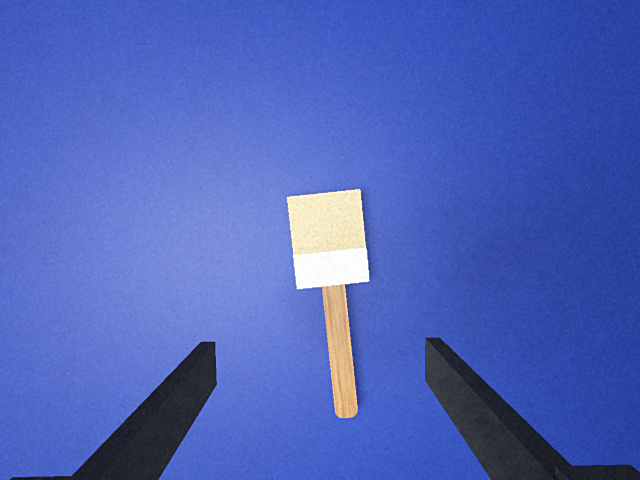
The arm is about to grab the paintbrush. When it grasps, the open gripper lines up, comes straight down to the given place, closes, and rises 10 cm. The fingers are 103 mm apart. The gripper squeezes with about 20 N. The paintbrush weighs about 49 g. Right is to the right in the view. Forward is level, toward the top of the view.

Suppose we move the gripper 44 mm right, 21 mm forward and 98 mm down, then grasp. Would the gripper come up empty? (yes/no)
yes

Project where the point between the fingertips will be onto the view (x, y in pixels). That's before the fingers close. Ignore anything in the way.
(375, 280)

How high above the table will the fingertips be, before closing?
5 mm

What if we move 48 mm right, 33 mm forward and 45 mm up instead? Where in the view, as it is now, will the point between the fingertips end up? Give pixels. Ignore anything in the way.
(456, 323)

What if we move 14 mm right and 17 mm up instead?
(352, 375)

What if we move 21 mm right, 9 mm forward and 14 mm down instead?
(359, 332)

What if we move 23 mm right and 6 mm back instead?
(366, 371)

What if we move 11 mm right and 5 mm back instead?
(342, 368)

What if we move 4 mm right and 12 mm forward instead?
(329, 335)

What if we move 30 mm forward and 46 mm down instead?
(320, 282)

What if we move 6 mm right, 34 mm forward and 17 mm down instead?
(331, 285)
